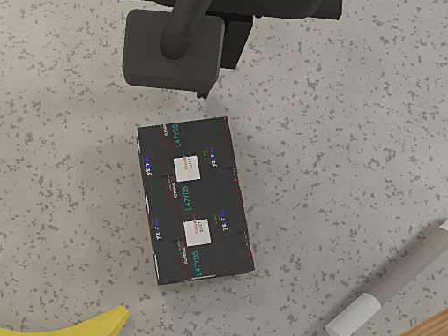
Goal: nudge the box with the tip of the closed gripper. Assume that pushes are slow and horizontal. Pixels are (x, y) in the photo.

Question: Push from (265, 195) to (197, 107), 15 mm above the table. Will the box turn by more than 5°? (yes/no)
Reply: yes
